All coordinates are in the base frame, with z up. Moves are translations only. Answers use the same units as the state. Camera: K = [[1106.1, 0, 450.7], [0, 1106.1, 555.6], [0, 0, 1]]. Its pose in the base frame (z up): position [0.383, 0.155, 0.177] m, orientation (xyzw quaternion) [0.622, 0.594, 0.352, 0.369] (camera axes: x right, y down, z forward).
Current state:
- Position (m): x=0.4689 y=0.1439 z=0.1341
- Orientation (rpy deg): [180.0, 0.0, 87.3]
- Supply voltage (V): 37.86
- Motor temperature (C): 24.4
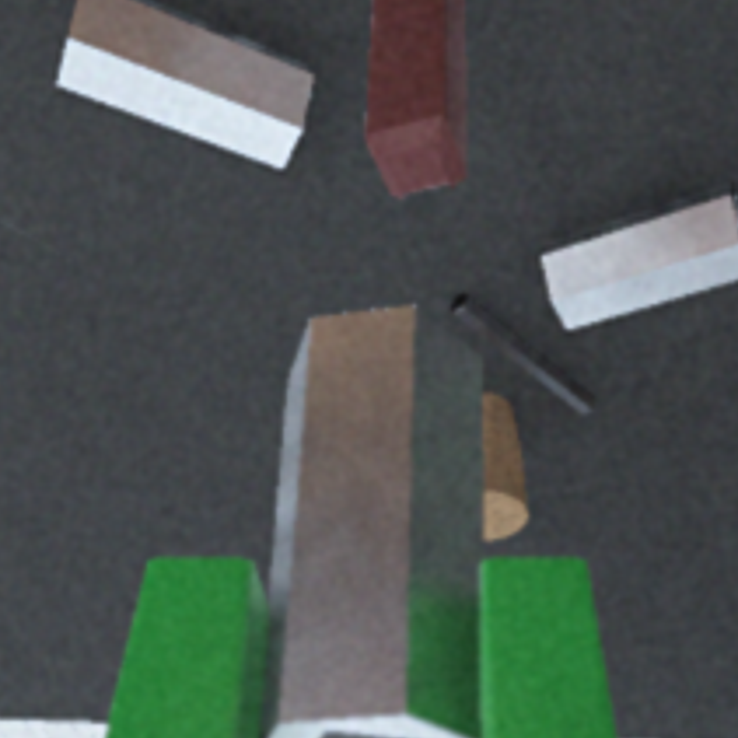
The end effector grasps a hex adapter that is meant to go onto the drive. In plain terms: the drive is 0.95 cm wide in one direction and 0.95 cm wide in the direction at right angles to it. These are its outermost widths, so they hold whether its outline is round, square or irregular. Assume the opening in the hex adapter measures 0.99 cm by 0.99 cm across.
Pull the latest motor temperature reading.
24.4 C

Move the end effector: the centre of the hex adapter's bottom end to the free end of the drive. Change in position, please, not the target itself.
x=0.0015 y=0.0028 z=-0.0292
